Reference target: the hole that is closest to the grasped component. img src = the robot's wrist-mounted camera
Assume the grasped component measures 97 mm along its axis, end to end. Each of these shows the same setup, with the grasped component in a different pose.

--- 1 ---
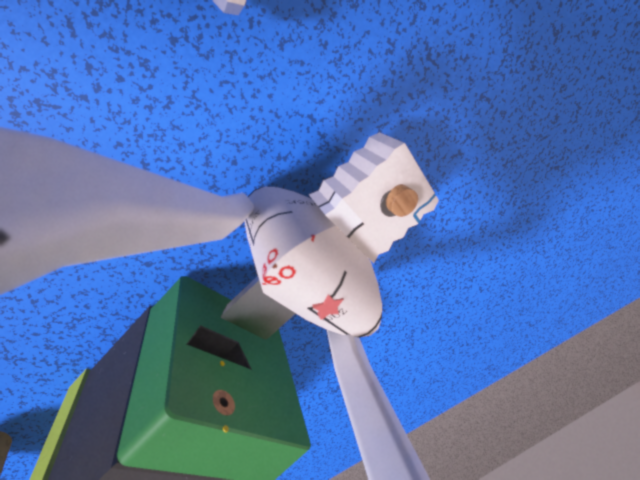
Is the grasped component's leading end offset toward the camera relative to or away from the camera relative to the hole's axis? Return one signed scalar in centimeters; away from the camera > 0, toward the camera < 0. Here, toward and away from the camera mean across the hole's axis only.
0.58

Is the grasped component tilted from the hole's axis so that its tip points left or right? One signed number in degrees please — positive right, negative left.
-2
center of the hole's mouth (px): (220, 345)

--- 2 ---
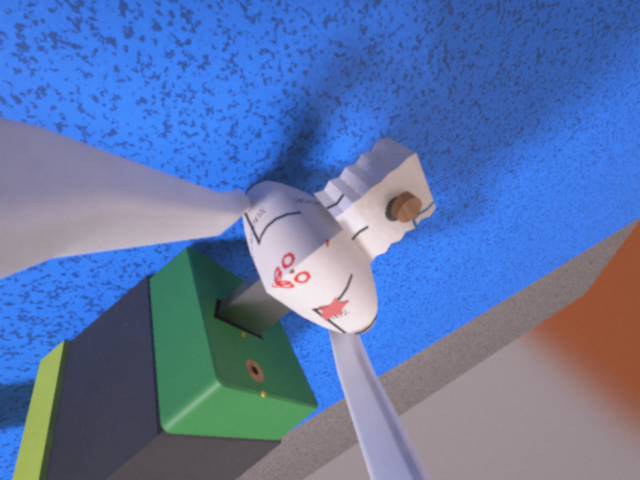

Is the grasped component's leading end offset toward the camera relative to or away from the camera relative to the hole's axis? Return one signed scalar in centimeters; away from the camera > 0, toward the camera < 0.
-0.08

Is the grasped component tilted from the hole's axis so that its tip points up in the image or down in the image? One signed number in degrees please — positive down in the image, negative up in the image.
-1
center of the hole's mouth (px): (237, 317)

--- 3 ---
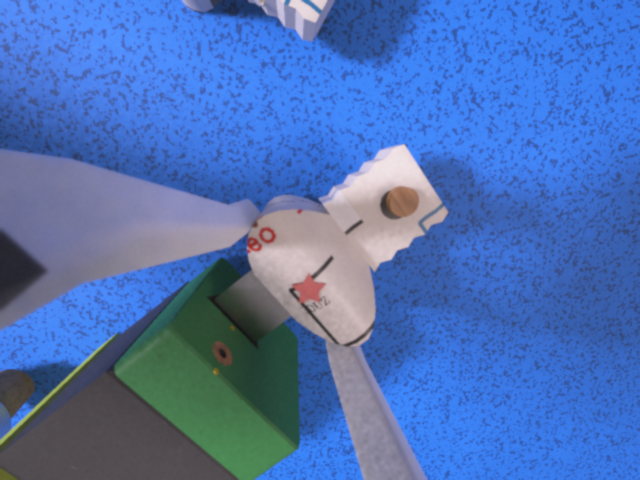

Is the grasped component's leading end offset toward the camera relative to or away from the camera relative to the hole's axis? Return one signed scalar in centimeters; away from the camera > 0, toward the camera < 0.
0.00

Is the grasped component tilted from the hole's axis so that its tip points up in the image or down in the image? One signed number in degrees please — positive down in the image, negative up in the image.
0
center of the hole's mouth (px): (236, 316)

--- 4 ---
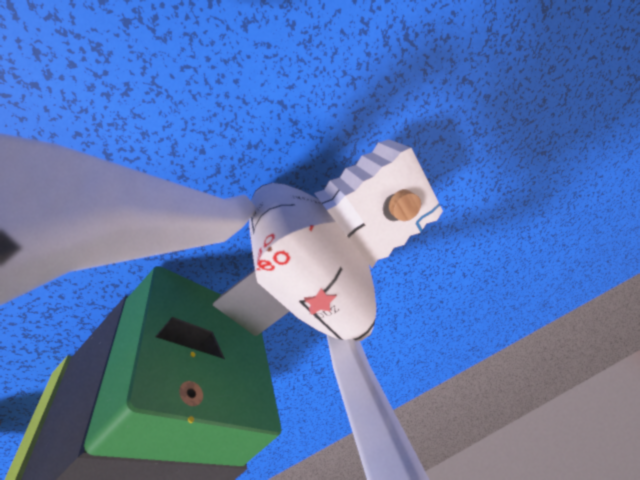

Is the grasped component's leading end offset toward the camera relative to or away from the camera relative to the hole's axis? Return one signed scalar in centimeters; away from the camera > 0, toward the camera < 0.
0.44

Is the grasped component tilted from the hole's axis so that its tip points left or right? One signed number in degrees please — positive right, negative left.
-8
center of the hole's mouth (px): (193, 336)

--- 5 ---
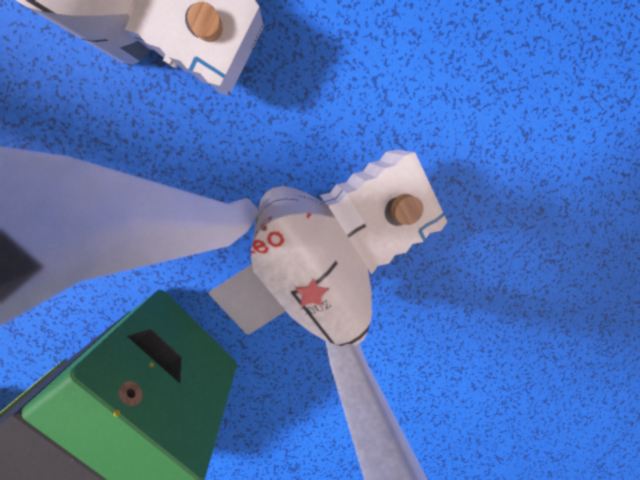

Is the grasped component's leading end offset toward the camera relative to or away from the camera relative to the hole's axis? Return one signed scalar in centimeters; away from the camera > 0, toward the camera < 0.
-0.66

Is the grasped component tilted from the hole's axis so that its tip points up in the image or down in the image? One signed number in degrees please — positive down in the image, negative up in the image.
-5
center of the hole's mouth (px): (160, 351)

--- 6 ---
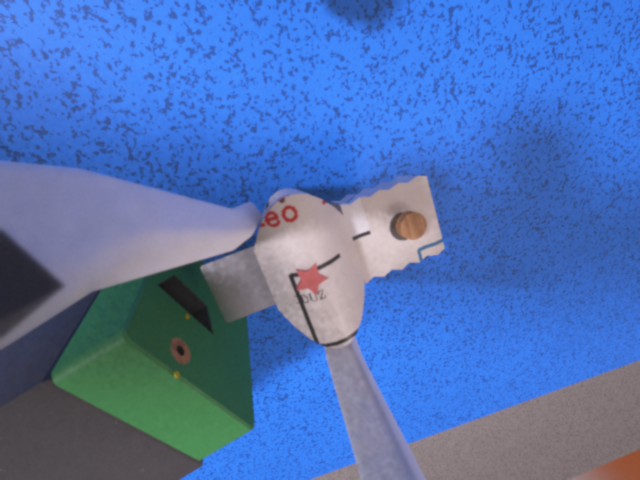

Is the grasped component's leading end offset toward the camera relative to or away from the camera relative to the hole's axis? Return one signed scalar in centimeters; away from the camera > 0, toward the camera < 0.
0.21

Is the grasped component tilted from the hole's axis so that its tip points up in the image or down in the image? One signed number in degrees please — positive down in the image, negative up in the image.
-10
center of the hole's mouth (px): (189, 300)

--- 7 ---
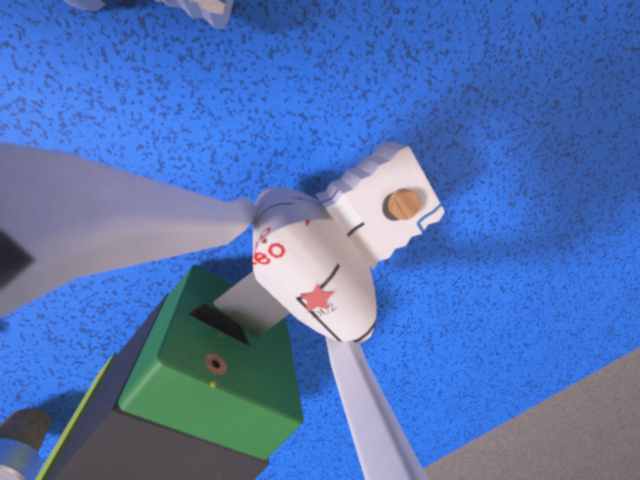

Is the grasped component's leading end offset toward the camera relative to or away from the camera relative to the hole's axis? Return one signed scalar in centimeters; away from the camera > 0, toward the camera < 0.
-0.62

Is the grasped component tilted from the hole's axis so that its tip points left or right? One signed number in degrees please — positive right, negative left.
-11
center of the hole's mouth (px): (221, 321)

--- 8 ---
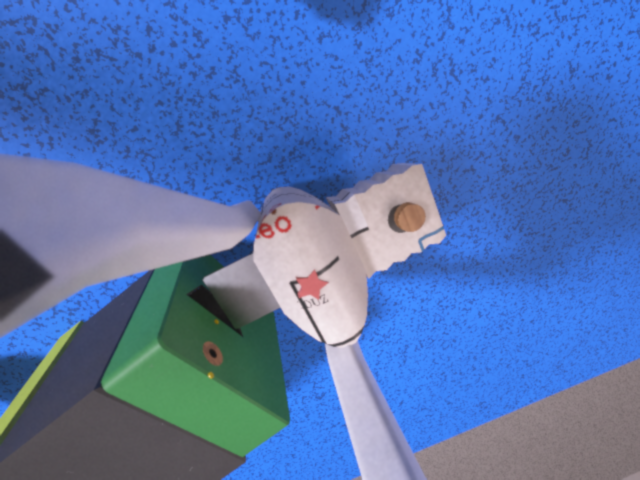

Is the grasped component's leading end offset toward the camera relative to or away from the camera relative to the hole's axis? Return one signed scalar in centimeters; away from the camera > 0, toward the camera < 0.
-0.28

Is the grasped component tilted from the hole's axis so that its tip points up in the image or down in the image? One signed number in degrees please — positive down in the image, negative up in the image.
-11
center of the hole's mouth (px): (217, 307)
